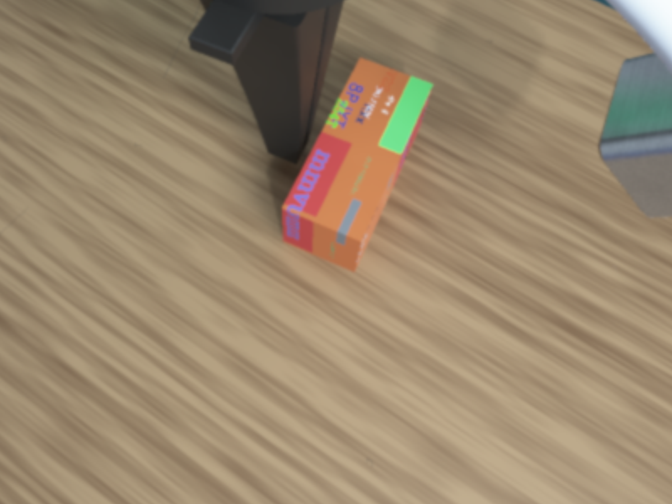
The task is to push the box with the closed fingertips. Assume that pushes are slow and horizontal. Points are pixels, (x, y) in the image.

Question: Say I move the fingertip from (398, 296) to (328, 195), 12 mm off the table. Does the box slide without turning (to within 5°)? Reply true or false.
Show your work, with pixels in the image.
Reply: In the image, it goes mostly up.
The center of mass is at (357, 163). Projected to the push's height, it's at (356, 170).
The push's line passes left of the center of mass.
Pushing up, left of the center of mass, turns it clockwise.
Answer: false
